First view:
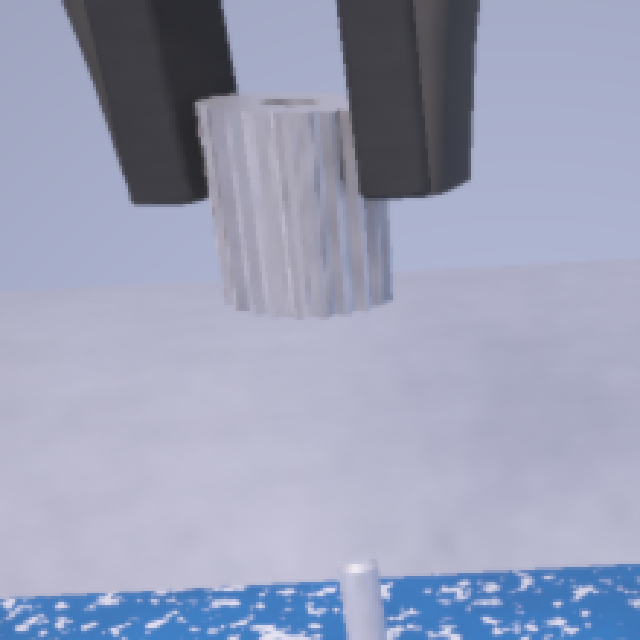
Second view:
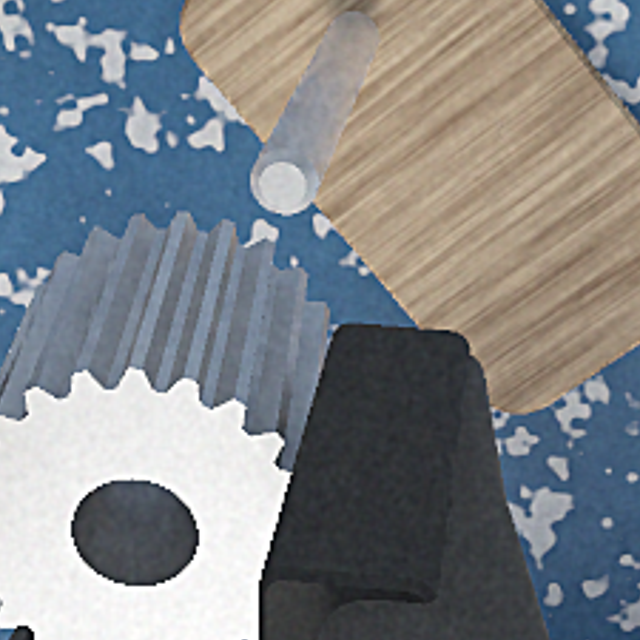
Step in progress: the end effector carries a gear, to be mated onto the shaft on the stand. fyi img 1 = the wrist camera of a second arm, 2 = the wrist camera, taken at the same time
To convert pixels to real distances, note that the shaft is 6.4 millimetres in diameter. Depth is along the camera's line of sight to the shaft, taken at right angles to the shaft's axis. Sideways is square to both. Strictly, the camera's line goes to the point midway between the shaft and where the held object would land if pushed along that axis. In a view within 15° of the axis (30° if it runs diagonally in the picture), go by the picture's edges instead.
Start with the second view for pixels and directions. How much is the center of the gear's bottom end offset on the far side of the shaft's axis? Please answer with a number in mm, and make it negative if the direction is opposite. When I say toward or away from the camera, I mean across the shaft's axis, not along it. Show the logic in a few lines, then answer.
The second view: leading end at x=181, y=356, shaft at x=282, y=185
The first view: leading end at x=309, y=296, shaft at x=356, y=559
Let g be the gap along the axis, d the offset away from the second view's camera, and s the offset to the right in the second view
s ≈ -1.3 mm
In the second view it looks 14.4 mm out along the axis: 0.34 g + 0.94 d + 0.01 s = 14.4
In the first view it looks 36.5 mm out along the axis: 0.93 g - 0.26 d - 0.27 s = 36.5
Solving: g = 39.2 mm, d = 1.2 mm
Answer: 1.2
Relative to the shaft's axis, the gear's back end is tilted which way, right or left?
right
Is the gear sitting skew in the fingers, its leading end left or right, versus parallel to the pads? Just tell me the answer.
left
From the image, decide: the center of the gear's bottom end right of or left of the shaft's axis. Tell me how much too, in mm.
left, 1.3 mm
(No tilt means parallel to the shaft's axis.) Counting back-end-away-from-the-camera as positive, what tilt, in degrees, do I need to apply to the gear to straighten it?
-2 degrees
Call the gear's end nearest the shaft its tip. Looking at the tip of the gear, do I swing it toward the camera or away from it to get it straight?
Away
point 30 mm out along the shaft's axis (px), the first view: x=330, y=364
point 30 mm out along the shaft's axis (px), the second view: x=225, y=305
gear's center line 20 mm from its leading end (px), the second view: x=142, y=504
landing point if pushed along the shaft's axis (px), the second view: x=265, y=188
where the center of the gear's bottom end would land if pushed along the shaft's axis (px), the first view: x=346, y=559
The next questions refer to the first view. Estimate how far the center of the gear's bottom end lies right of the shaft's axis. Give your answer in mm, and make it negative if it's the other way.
-1.7
